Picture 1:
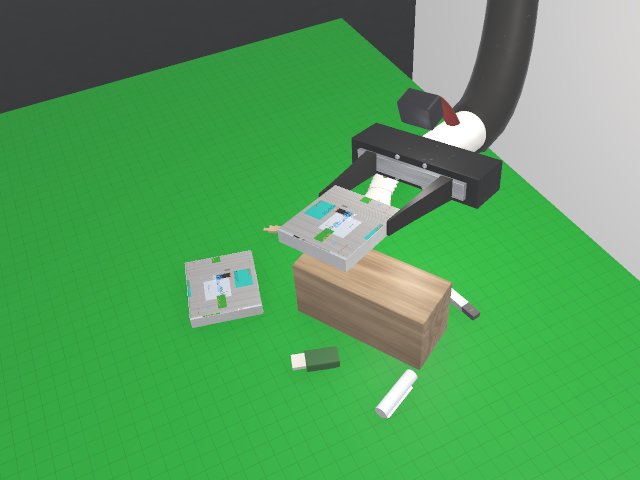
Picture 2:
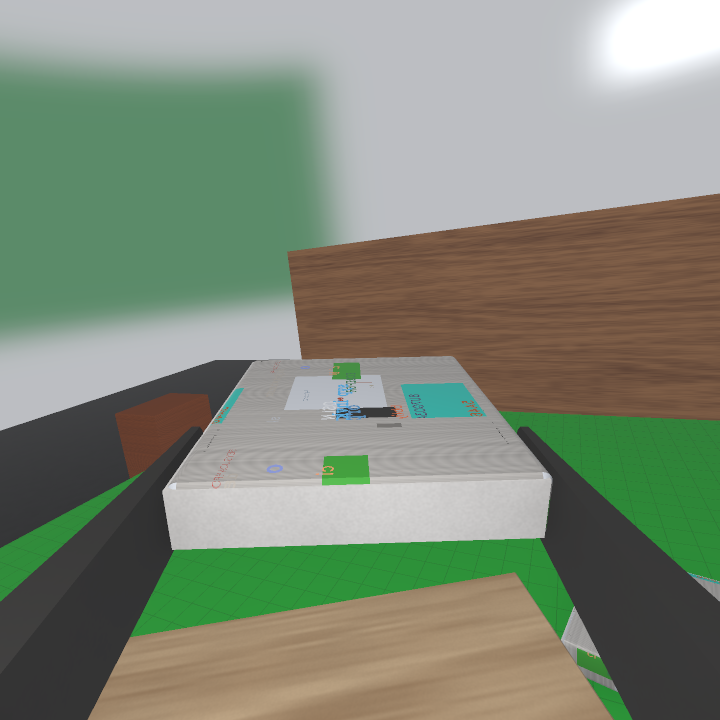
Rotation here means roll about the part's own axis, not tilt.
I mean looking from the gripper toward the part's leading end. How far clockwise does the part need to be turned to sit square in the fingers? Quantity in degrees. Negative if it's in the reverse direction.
+1

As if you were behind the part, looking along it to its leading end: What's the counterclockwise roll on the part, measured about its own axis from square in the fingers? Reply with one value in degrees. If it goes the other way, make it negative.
+1

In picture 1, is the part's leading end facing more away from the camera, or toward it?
toward

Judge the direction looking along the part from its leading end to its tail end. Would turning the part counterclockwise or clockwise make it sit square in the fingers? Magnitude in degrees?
counterclockwise, 1°
